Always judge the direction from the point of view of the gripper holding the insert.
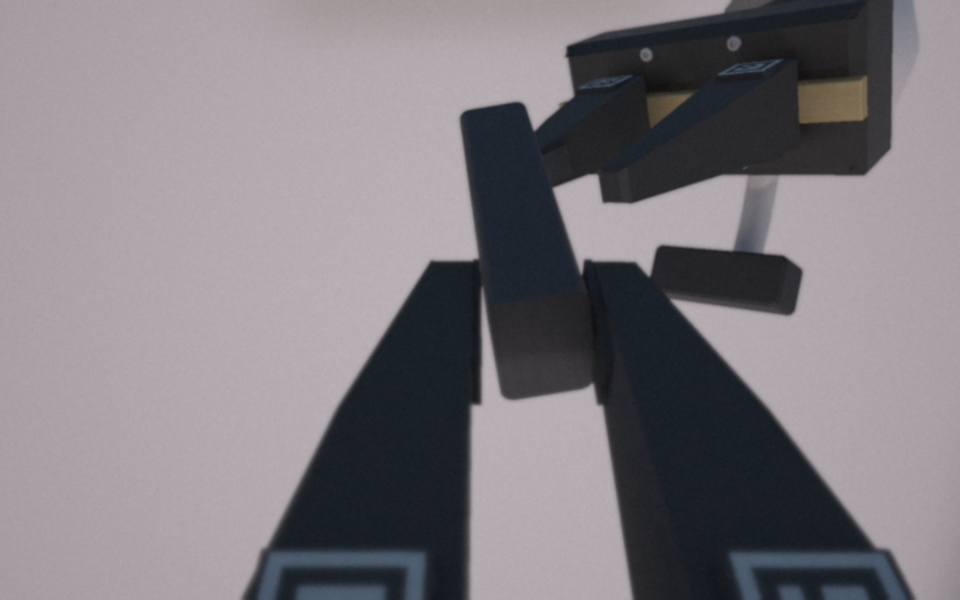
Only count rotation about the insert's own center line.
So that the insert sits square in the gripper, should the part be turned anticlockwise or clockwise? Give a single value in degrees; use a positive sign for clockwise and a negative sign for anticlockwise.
9
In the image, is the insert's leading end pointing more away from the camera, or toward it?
away
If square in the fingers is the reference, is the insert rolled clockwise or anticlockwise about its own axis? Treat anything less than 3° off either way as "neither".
anticlockwise
